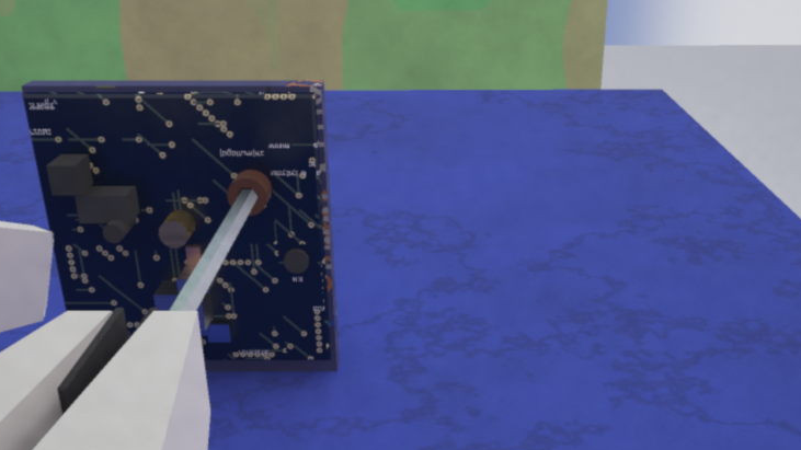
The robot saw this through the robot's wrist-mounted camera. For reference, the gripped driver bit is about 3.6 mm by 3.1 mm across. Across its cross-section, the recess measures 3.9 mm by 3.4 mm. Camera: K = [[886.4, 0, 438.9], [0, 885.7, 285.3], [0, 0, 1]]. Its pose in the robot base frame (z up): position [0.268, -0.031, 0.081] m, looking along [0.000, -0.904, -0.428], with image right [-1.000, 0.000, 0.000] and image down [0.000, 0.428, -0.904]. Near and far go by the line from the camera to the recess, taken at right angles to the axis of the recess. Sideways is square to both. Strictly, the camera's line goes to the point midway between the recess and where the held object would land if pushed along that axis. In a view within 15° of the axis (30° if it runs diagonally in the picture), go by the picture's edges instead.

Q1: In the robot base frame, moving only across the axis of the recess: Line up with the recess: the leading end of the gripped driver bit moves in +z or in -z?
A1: -z

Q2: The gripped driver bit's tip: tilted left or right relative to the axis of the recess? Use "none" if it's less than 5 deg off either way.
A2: none

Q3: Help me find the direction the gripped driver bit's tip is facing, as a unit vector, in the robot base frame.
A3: [0.00, -1.00, 0.00]

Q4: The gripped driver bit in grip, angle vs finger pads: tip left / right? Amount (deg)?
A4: 0 deg

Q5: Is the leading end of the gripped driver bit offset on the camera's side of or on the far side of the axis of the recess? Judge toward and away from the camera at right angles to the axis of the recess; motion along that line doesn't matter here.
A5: Camera's side

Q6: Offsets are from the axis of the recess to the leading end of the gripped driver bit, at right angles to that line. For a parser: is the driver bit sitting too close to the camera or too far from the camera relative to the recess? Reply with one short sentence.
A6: It is too close to the camera.

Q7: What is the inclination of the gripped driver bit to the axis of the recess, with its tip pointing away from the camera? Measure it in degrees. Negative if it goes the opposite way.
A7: 0

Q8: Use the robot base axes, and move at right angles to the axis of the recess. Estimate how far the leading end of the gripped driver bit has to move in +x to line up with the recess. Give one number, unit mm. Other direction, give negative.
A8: +2.2

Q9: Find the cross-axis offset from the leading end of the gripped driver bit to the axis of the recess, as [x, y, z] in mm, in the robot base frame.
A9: [2.2, 0.0, -3.2]

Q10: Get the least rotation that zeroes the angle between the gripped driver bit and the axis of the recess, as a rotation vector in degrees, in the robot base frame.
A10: [0, 0, 0]
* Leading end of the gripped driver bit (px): (248, 196)
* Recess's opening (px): (247, 197)
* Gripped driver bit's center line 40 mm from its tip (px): (195, 288)
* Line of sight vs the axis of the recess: 23 deg
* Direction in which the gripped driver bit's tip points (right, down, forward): [0.00, -0.43, 0.90]
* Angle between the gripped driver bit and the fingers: 0 deg
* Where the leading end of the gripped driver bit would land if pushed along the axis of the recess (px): (257, 181)
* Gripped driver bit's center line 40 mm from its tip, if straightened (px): (195, 288)
